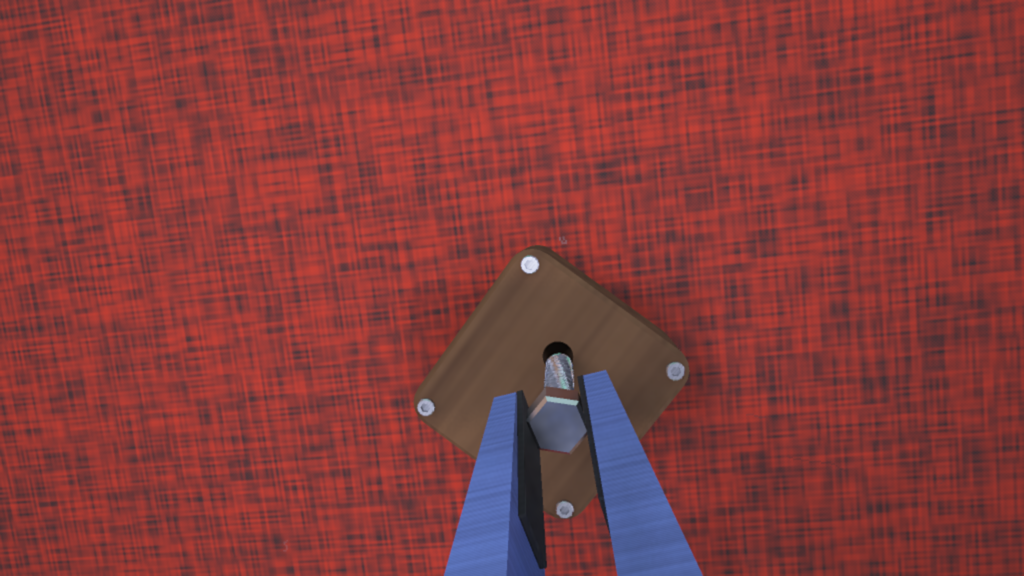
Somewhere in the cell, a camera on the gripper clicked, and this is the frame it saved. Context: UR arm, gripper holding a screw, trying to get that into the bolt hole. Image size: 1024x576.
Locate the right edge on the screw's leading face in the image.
(572, 366)
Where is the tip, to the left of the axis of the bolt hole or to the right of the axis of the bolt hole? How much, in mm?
1 mm right
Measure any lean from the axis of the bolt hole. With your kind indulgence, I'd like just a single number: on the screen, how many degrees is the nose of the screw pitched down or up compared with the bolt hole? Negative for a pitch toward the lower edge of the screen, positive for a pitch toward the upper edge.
+2.8°
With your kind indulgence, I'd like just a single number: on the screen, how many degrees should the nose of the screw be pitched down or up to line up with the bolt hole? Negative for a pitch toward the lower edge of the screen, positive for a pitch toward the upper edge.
-2.8°
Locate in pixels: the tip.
(559, 365)
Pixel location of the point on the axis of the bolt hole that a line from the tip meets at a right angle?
(557, 360)
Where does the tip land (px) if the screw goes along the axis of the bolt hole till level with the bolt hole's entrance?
(559, 362)
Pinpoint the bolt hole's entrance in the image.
(557, 356)
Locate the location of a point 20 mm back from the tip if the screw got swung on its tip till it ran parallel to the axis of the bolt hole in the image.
(557, 384)
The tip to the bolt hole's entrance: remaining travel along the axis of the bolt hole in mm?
Can't tell exactly when looking along the axis: about 0 to 13 mm. A side view would settle it.
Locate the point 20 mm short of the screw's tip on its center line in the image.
(558, 388)
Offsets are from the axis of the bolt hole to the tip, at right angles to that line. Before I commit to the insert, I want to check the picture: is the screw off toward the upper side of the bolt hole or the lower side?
It's off toward the lower side in the picture.
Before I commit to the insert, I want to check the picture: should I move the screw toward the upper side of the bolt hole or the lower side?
Move it toward the upper side in the picture.
